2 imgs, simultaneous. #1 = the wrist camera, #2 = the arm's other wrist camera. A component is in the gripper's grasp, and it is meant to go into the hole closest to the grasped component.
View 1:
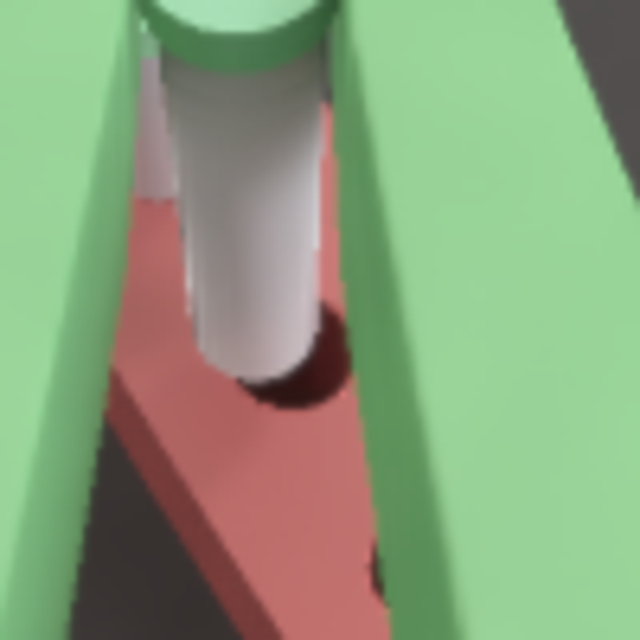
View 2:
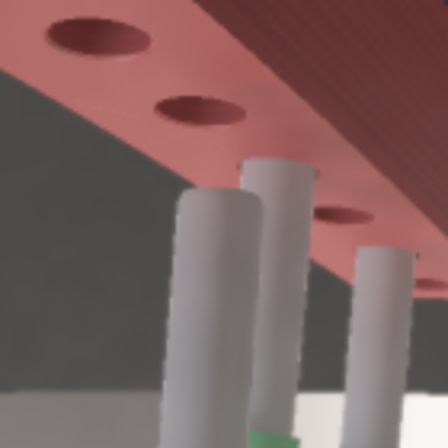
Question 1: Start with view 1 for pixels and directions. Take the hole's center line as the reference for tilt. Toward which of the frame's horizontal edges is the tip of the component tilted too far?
Toward the bottom edge
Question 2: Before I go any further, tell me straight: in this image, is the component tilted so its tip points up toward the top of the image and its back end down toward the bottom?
No
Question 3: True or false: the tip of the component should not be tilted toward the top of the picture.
False
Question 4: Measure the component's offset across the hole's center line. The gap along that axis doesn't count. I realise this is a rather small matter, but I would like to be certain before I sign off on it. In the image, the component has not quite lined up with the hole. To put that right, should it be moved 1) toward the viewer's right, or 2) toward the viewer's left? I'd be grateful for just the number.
1
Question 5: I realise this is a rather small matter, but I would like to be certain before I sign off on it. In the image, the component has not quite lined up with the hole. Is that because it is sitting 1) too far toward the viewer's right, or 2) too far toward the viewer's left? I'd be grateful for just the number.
2
